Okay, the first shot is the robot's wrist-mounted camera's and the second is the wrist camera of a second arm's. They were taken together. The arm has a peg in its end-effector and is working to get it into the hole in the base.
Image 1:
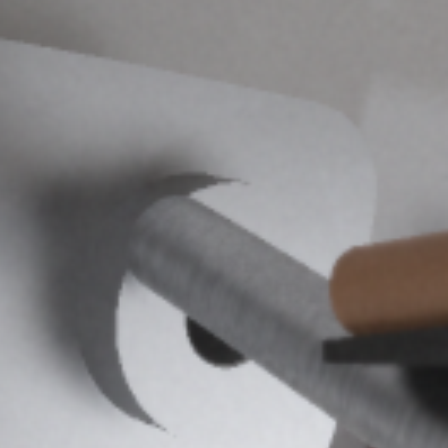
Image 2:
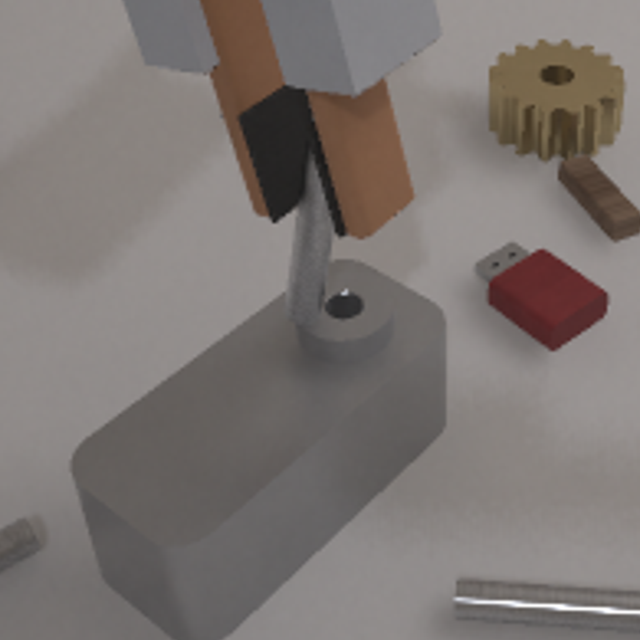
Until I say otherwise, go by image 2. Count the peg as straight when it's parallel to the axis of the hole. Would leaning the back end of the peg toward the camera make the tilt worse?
Yes

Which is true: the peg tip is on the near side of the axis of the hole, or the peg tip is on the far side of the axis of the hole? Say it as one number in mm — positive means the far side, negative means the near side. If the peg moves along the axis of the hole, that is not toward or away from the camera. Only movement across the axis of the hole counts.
-1

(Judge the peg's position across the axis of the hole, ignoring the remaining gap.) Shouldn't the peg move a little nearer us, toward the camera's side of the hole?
No

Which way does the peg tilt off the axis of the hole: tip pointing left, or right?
Left

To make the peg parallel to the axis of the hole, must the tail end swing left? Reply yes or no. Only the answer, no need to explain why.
Yes
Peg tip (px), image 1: (171, 243)
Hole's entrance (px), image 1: (231, 314)
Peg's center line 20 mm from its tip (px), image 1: (320, 340)
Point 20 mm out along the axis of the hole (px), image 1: (386, 362)
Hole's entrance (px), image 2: (344, 305)
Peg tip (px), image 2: (302, 310)
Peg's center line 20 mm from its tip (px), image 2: (312, 245)
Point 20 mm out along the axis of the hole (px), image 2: (338, 233)
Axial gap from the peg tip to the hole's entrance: 1 mm
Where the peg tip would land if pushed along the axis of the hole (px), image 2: (303, 313)
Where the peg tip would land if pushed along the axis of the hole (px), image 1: (164, 241)
